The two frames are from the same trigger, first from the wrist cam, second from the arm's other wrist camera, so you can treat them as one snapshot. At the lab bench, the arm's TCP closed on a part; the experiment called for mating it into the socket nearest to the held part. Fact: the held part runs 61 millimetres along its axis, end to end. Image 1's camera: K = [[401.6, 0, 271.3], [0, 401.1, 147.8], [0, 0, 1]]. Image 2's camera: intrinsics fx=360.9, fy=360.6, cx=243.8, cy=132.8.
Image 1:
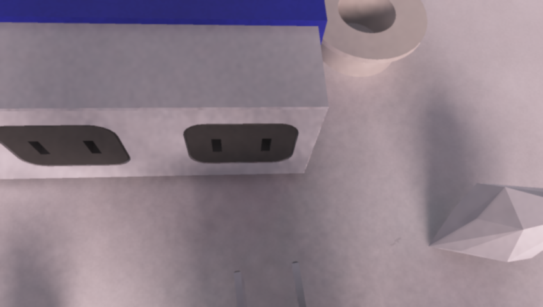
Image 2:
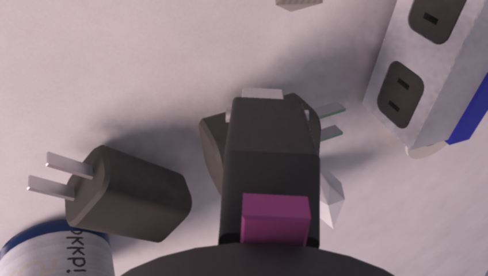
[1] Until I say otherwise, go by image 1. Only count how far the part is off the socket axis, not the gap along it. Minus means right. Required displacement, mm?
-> 5.1 mm
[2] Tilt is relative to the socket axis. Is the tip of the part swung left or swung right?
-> It's swung left.
